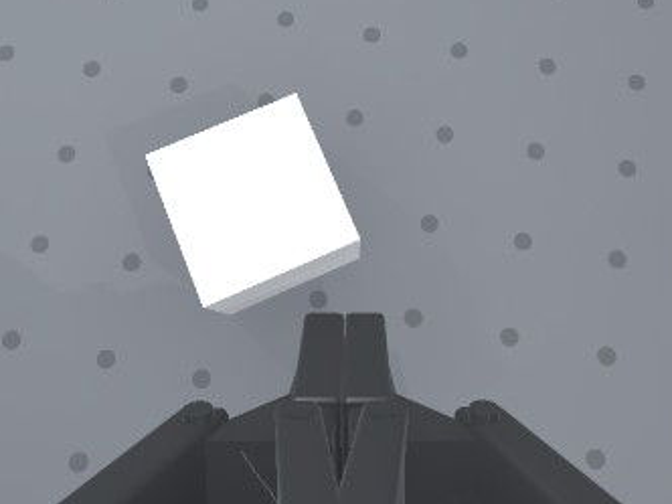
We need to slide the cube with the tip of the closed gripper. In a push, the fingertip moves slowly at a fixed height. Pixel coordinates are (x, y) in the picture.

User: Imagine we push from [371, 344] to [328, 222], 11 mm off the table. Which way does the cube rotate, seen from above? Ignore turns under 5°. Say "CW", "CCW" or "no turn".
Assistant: CCW
